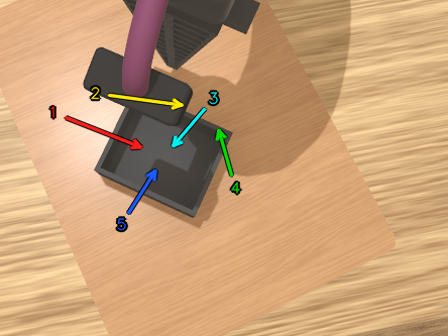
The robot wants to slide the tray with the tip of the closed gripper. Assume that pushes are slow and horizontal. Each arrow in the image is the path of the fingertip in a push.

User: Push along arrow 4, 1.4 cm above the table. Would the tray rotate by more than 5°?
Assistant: Yes
